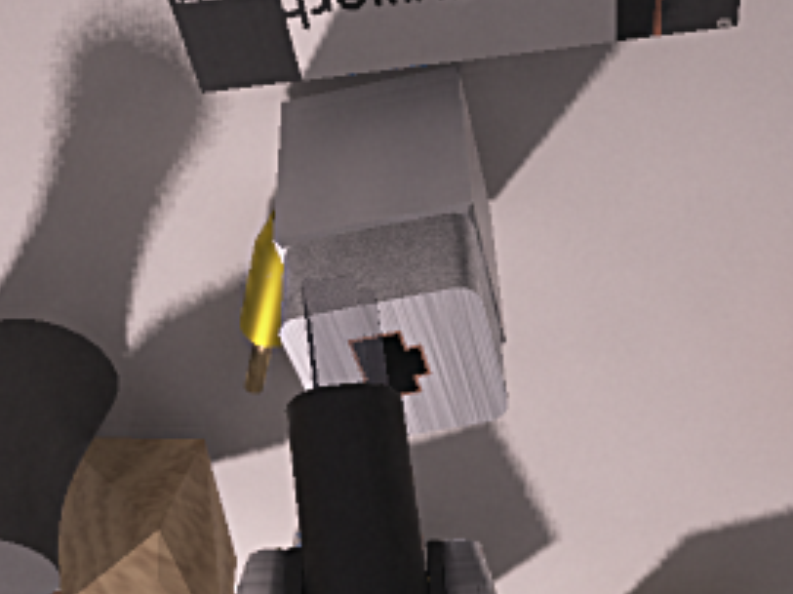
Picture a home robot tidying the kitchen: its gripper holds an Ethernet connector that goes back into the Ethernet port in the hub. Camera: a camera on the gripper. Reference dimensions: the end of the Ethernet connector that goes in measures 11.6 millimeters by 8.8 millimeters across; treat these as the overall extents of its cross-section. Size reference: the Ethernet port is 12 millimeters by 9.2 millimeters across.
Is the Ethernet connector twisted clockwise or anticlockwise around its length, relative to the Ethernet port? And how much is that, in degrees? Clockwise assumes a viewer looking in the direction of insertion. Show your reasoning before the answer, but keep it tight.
Across its leading end, its midline runs from x=297, y=303 to x=367, y=297
Matched to the Ethernet port, that would run from x=298, y=307 to x=366, y=293
So it's rolled about 12° clockwise
Answer: clockwise, 12 degrees
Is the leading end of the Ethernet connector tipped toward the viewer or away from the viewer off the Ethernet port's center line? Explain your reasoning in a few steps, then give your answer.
If it were straight, the Ethernet connector would be seen about 41° from end-on
It's seen about 62° from end-on
Its back end leans 62 - 41 = 21° away from the viewer, so its leading end points toward the viewer
Answer: toward
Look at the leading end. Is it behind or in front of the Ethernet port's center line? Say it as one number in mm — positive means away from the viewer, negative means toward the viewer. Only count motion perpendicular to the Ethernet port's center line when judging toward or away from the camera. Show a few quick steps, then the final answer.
Leading end at x=332, y=300, Ethernet port at x=386, y=367
Gap along the axis ≈ 9.1 mm
Pushed straight in, it lands at x=333, y=253
Its miss has a component of 111.6 px toward the viewer
Scale that way ≈ 5.49 px/mm
Offset = 111.6 / 5.49 = 20.3 mm
Answer: -20.3
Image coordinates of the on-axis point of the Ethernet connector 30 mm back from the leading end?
x=360, y=527
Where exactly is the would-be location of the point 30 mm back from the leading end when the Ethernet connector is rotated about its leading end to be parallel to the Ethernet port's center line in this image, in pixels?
x=329, y=485
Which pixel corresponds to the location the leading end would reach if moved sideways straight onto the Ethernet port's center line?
x=387, y=412
